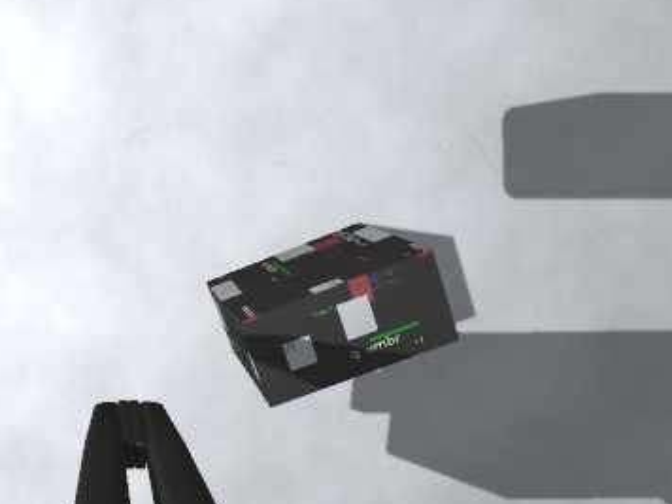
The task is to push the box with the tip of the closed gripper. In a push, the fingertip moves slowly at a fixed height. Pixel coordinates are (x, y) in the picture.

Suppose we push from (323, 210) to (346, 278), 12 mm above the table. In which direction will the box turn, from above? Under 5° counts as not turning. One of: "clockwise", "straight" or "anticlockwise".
clockwise
